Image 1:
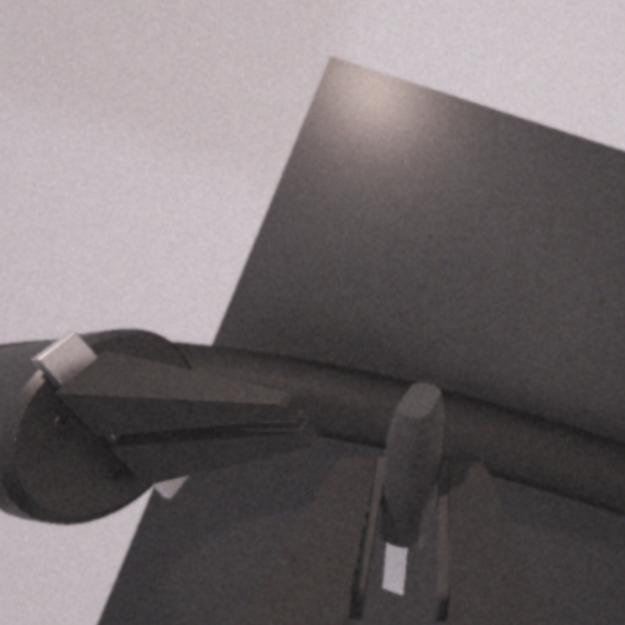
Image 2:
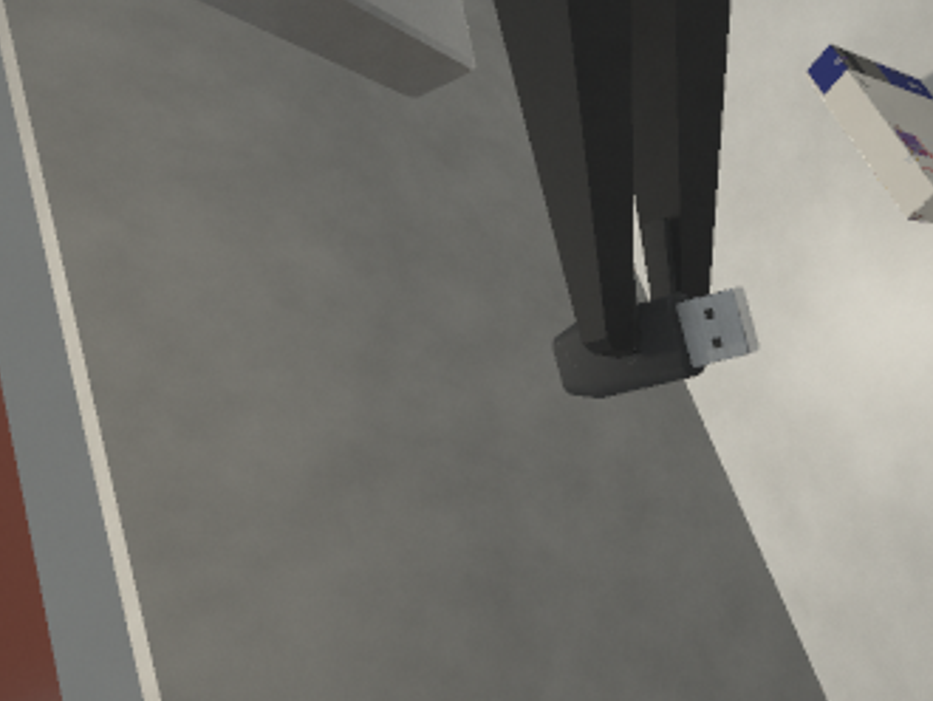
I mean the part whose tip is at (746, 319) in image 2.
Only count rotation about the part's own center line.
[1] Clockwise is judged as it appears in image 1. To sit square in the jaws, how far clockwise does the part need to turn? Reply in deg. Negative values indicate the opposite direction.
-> -18
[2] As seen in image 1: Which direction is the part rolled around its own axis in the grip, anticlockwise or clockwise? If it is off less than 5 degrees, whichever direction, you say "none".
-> Clockwise
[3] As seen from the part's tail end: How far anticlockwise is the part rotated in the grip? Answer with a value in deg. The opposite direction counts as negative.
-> -18
